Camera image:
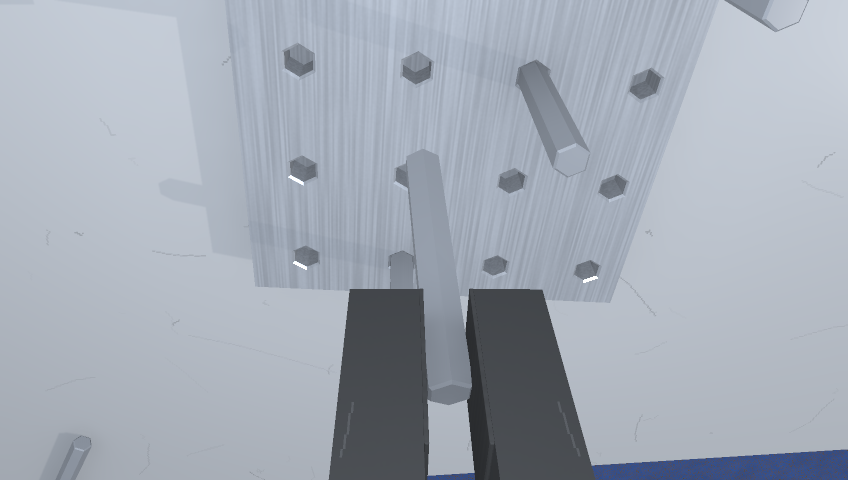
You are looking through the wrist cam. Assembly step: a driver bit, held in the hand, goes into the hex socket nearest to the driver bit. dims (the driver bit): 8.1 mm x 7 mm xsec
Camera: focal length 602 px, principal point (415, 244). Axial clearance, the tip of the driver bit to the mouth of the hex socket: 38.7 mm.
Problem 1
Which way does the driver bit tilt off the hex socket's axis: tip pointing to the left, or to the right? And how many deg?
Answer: Left, 2 deg
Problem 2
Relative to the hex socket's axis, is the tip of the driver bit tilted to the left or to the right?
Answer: Left
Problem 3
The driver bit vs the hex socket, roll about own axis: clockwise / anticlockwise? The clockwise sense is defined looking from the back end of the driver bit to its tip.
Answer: Anticlockwise
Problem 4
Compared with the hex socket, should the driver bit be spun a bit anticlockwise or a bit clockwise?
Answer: clockwise
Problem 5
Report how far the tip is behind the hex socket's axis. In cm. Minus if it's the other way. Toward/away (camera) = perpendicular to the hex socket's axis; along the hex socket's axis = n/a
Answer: 0.62
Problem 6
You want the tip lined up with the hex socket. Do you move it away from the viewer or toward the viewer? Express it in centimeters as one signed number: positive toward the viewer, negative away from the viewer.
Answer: 0.62
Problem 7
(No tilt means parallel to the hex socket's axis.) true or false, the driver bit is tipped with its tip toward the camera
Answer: true
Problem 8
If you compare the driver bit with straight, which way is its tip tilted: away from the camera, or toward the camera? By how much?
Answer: Toward the camera, 12 degrees
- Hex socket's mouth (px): (416, 70)
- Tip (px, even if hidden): (422, 161)
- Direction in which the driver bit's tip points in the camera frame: [-0.07, -0.75, 0.66]
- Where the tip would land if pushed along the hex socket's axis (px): (418, 92)
